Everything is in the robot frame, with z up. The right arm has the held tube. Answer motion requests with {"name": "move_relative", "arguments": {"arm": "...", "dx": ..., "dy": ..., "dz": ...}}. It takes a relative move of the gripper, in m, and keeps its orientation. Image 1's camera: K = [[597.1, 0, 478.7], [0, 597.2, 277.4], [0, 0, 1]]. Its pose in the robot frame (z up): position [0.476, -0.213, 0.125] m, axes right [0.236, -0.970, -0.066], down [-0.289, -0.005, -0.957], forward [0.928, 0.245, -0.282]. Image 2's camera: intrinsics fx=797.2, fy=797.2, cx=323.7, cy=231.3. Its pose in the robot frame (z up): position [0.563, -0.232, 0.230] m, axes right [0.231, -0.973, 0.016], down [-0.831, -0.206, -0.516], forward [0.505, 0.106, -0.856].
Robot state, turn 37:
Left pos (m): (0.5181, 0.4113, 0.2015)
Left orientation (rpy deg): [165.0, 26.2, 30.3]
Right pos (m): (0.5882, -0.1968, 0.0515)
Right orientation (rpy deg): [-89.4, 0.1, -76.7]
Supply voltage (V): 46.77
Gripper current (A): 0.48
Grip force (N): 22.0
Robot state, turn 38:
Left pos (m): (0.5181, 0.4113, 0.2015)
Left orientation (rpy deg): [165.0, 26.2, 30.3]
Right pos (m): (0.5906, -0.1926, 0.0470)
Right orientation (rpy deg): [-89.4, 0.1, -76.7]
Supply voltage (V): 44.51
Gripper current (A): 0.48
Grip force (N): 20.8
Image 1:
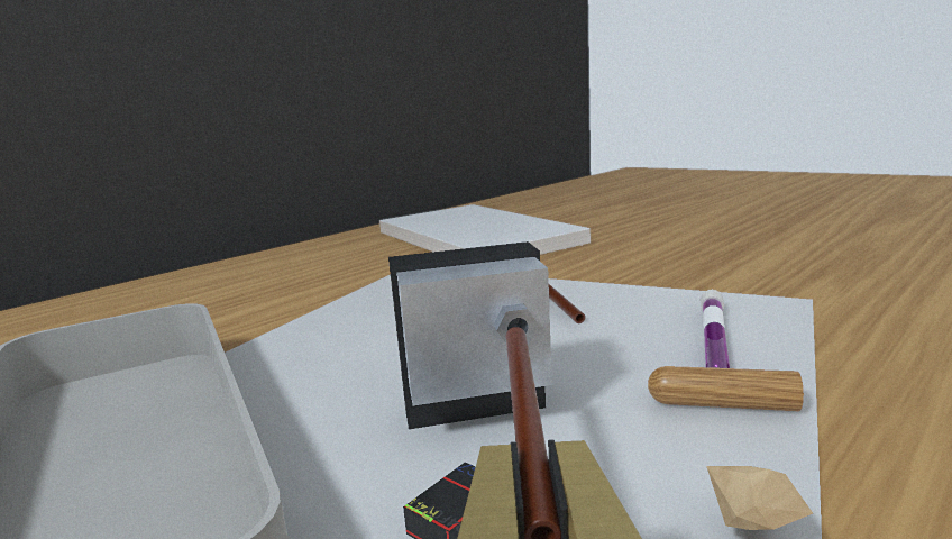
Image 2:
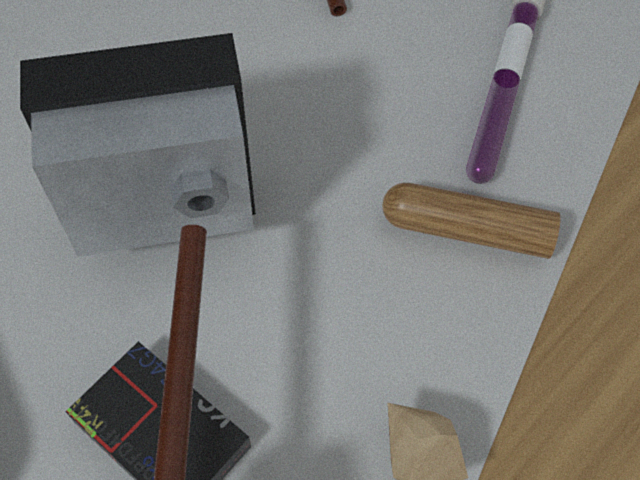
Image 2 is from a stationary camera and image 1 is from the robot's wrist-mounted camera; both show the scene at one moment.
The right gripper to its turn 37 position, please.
{"name": "move_relative", "arguments": {"arm": "right", "dx": -0.0024, "dy": -0.0042, "dz": 0.0045}}
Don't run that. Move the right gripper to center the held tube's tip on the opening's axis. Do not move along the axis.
{"name": "move_relative", "arguments": {"arm": "right", "dx": 0.0012, "dy": -0.0027, "dz": -0.0005}}
